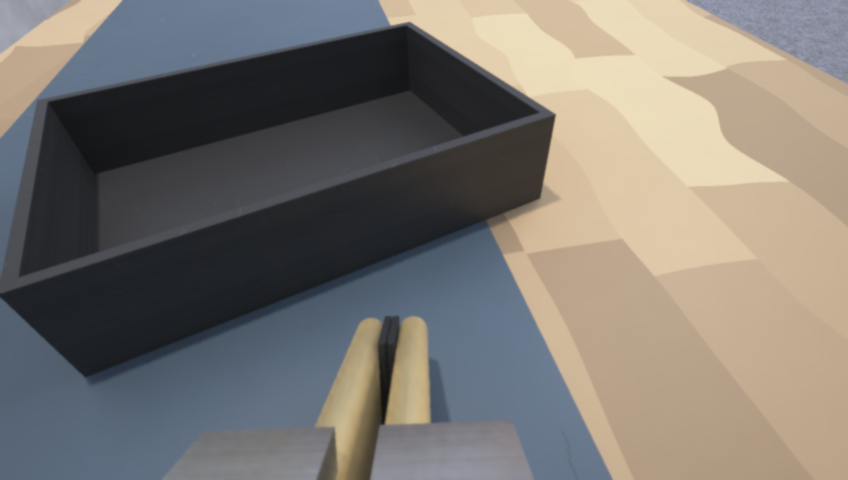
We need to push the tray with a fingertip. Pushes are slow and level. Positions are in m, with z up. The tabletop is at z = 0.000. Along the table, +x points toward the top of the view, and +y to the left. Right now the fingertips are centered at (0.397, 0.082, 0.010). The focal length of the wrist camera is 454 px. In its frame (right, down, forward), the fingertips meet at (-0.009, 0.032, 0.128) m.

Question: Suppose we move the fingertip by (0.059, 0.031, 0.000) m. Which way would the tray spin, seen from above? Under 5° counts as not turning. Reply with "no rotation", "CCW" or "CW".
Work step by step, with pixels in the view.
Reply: The push goes from (393, 353) to (320, 218).
In the view, it goes mostly up.
The center of mass is at (296, 163). Projected to the push's height, it's at (297, 169).
The push's line passes through the center of mass.
Pushing up, through the center of mass, slides it with almost no turn.
Answer: no rotation
